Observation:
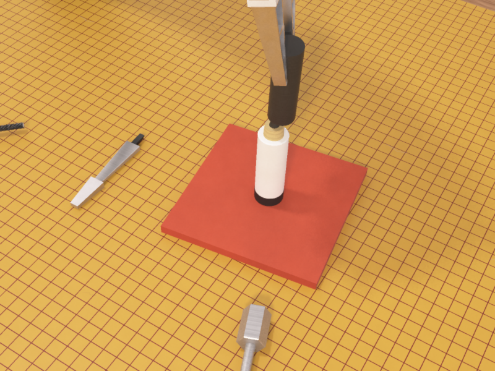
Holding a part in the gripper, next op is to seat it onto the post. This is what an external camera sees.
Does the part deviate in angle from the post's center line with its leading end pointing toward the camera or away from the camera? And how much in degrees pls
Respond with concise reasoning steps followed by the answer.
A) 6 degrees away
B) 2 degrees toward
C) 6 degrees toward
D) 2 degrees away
Leading end at x=281, y=115
50 mm back along its center line: x=288, y=55
If it were straight, that would be at x=287, y=48
The difference has a component of 5.9 px toward the camera
At about 1.11 px/mm, that's 5.9 / 1.11 = 5.3 mm
Its top leans asin(5.3 / 50) = 6° that way, so its leading end points away from the camera
Answer: A
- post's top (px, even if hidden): x=274, y=118
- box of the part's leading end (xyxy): [267, 105, 295, 126]
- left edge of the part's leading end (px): x=267, y=114
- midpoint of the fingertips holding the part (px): x=284, y=72
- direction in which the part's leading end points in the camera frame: [-0.04, 0.59, 0.81]
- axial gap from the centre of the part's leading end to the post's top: 1.7 mm
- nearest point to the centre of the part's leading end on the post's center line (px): x=274, y=116
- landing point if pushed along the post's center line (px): x=281, y=117
